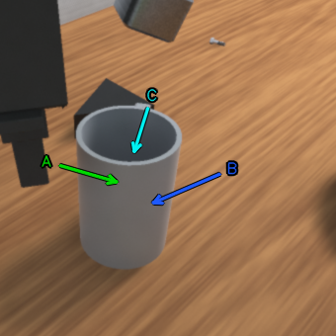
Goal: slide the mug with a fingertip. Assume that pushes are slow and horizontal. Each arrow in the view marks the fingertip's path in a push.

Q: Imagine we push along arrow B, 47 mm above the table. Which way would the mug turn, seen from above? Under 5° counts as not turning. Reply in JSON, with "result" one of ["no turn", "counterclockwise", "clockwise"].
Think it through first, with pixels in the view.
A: The push goes from [219, 174] to [153, 202].
In the view, it goes mostly left.
The center of mass is at [126, 190].
The push's line passes below the center of mass.
Pushing left, below the center of mass, turns it clockwise.
Answer: {"result": "clockwise"}
